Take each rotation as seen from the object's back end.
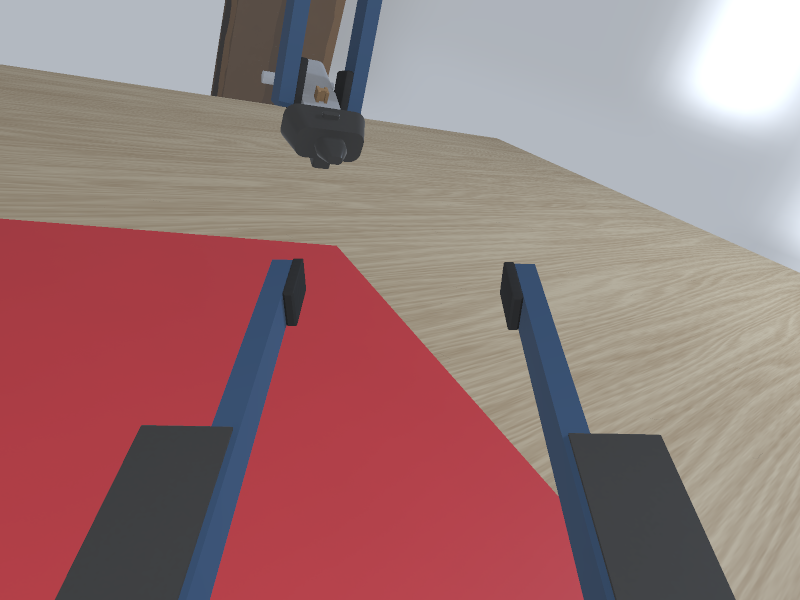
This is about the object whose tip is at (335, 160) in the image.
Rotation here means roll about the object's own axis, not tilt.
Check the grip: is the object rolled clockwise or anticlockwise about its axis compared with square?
Clockwise
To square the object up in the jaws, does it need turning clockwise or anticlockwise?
Anticlockwise
